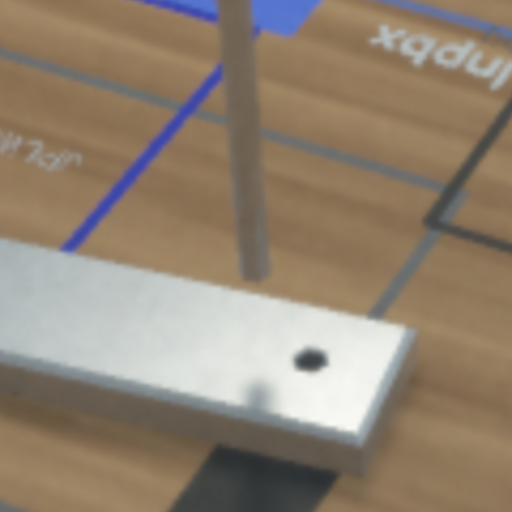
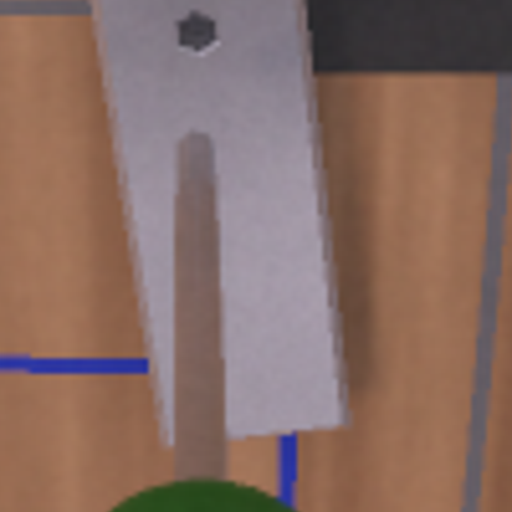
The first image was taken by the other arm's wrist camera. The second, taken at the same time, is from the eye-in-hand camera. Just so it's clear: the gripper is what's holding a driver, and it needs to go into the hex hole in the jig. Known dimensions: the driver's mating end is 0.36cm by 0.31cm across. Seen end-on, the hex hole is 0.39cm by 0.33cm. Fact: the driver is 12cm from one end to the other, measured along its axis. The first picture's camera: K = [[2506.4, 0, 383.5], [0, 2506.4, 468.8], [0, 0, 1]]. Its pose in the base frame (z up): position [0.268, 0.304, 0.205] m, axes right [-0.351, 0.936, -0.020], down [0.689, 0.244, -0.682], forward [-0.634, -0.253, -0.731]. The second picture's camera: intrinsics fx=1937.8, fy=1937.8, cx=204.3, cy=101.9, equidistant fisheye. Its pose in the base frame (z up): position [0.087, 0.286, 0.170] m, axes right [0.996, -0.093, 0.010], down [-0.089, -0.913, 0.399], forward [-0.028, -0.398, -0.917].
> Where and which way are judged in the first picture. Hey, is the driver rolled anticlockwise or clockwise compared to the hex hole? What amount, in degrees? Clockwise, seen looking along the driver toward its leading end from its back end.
Hard to tell from this view: somewhere between 15° clockwise and 17° anticlockwise. I'd look again from closer, or from another side.
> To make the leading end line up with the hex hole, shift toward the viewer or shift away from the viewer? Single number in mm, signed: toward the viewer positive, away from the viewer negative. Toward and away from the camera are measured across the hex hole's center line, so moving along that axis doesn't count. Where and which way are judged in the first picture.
3
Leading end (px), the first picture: [255, 274]
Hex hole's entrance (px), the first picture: [310, 360]
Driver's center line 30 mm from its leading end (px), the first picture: [238, 57]
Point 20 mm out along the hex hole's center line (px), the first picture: [302, 226]
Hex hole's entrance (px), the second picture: [197, 34]
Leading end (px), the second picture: [195, 147]
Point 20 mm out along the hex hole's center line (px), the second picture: [198, 124]
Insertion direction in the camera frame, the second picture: [-0.01, -0.40, 0.92]
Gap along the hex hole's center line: 10 mm
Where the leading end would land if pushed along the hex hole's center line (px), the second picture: [194, 99]
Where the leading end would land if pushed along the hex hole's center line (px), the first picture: [260, 342]
